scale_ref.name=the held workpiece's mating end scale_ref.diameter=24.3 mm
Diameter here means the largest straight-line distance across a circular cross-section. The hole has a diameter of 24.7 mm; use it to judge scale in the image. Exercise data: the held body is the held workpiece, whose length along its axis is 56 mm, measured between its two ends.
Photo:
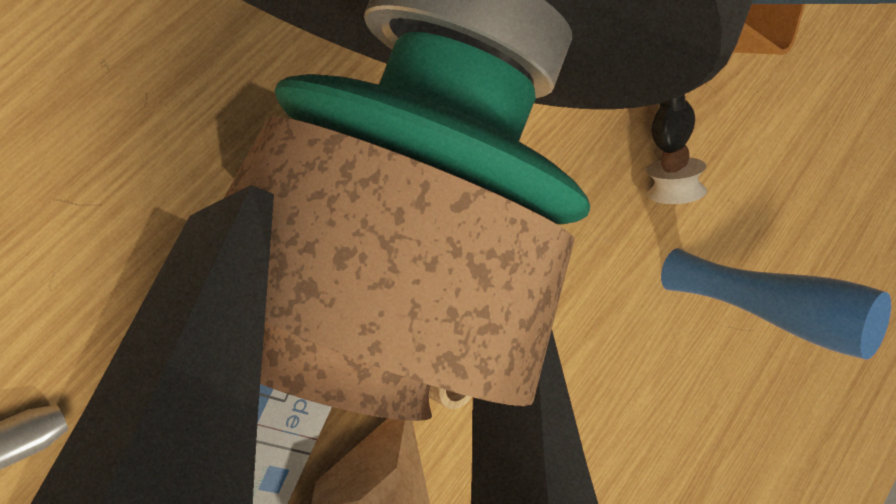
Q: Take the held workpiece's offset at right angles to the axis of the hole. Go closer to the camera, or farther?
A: Farther.
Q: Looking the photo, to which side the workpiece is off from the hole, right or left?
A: Right
